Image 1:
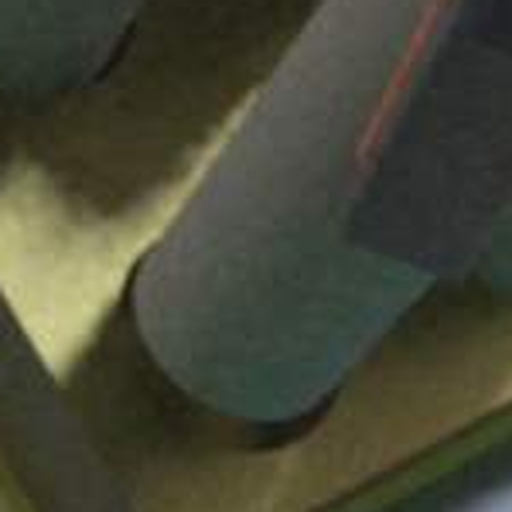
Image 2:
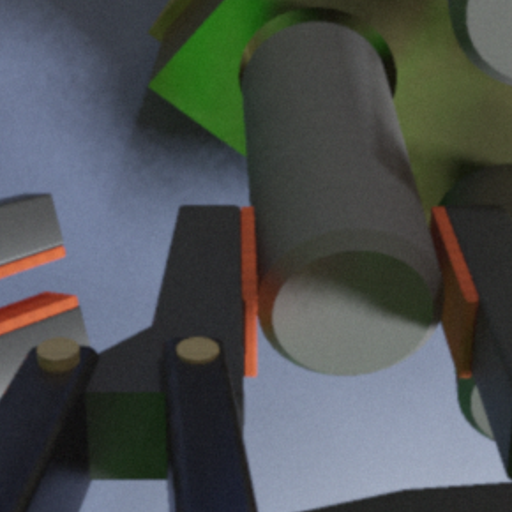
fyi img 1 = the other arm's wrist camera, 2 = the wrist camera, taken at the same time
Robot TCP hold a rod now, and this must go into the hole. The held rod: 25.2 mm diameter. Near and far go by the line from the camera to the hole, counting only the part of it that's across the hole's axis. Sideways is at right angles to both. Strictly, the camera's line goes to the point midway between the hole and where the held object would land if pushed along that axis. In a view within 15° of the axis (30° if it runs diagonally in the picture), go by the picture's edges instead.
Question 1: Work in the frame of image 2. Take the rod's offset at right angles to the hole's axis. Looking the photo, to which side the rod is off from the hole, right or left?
Left
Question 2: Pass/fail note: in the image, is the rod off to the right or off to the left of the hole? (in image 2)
Off to the left
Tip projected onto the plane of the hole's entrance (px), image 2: (313, 74)
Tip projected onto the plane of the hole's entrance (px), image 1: (223, 338)
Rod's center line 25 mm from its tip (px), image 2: (325, 156)
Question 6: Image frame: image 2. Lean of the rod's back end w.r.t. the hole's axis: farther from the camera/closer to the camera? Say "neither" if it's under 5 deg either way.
neither
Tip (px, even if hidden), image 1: (232, 329)
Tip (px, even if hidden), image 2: (312, 81)
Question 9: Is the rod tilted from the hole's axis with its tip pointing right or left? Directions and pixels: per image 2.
Left
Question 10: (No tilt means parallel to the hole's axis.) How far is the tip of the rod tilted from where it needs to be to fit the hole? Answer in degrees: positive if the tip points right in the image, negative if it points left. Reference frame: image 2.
-6.8°
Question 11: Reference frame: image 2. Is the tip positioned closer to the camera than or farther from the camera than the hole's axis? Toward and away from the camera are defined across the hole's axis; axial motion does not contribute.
Closer
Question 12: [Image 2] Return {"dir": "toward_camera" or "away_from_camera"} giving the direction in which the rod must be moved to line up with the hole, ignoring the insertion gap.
{"dir": "away_from_camera"}
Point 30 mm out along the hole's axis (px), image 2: (311, 170)
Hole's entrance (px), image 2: (317, 79)
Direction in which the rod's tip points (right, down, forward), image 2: [-0.02, -0.53, 0.85]
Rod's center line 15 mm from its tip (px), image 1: (290, 258)
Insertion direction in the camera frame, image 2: [0.10, -0.53, 0.84]
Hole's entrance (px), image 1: (233, 336)
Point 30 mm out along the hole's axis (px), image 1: (349, 216)
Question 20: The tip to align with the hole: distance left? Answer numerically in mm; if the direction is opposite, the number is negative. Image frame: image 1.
-0.6
